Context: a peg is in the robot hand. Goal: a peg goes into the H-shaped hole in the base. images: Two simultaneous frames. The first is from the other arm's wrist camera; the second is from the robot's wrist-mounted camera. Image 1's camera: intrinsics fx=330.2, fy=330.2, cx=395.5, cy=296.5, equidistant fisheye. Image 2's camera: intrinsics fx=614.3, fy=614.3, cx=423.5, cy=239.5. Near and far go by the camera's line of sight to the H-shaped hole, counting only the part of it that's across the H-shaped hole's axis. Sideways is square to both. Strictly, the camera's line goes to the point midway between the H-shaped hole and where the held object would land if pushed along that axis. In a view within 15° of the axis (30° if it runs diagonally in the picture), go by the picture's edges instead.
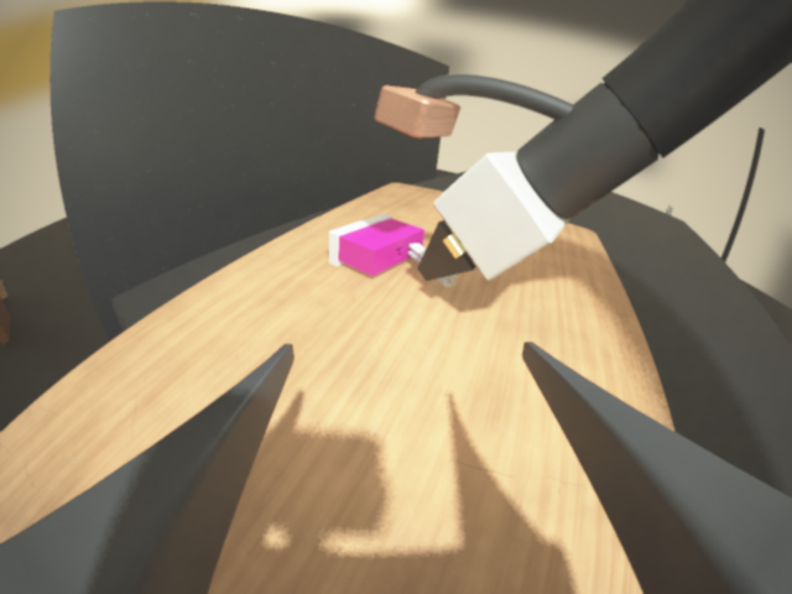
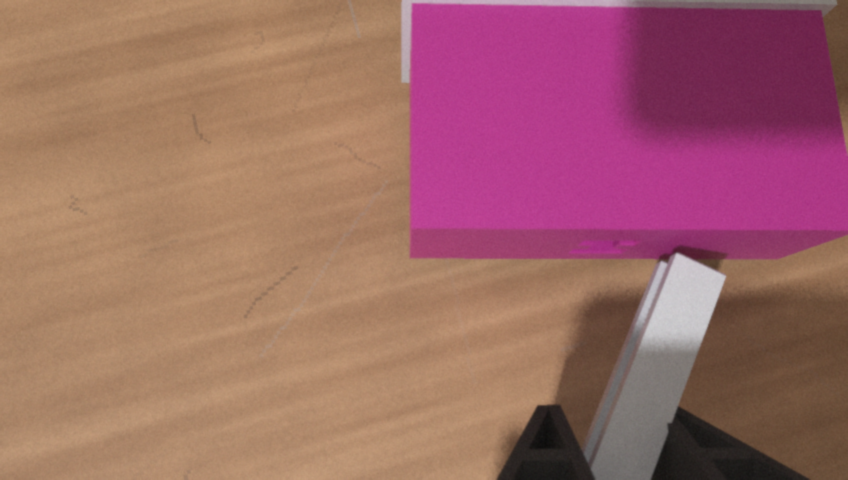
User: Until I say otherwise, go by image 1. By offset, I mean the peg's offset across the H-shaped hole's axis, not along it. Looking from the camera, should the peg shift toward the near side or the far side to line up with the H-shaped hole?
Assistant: Near side
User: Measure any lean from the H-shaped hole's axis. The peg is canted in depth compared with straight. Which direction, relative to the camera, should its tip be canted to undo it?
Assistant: Toward the camera
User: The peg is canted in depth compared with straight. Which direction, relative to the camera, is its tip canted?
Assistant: Away from the camera
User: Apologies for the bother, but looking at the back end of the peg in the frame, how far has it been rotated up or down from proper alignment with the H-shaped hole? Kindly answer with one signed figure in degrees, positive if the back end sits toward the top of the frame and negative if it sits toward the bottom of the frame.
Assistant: -12°
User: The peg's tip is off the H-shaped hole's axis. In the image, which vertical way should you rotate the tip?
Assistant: Down
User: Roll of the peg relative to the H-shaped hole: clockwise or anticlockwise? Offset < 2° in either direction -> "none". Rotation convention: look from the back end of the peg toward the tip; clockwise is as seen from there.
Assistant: none
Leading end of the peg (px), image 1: x=413, y=248
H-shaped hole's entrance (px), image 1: x=399, y=252
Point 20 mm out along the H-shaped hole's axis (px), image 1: x=418, y=260
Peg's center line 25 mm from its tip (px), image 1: x=427, y=260
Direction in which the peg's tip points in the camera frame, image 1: [-0.44, -0.51, 0.74]
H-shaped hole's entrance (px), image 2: x=603, y=247
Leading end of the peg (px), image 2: x=690, y=268
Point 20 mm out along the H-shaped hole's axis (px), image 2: x=612, y=357
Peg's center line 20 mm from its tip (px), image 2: x=651, y=368
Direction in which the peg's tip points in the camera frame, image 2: [0.44, -0.87, 0.23]
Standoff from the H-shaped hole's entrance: 4.1 mm
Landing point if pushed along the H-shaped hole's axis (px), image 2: x=687, y=246
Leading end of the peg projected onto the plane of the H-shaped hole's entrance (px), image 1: x=409, y=247
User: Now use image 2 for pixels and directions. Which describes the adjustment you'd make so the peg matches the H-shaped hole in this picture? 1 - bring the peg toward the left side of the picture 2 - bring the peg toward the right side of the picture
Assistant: 1
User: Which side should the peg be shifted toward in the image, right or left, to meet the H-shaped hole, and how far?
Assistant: Left, 14.5 mm
